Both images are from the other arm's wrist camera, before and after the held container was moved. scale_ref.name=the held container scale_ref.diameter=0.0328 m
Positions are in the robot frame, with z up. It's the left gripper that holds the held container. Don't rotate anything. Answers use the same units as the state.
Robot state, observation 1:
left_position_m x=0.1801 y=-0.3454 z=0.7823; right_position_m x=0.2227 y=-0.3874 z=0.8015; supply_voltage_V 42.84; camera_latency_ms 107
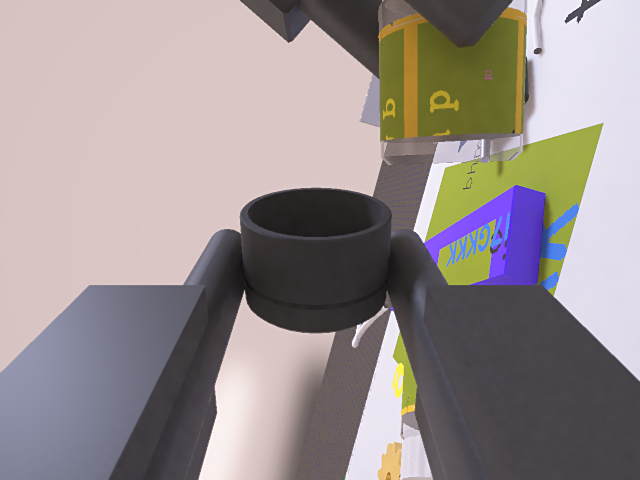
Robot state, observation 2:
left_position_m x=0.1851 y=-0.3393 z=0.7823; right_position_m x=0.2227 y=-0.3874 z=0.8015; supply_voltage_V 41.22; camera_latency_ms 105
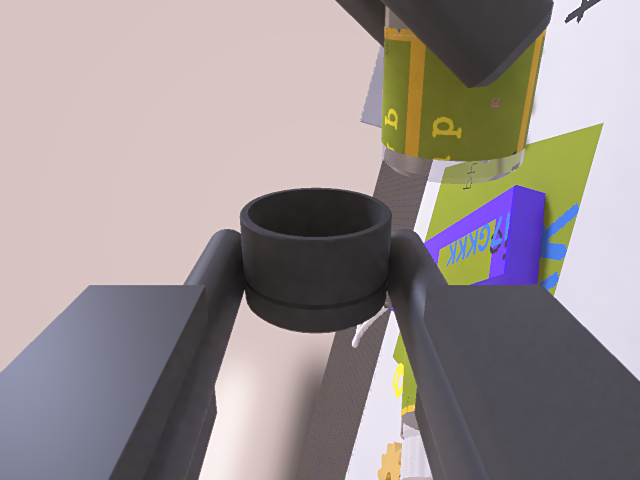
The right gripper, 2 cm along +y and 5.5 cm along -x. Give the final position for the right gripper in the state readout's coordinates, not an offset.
x=0.1677 y=-0.3674 z=0.8015
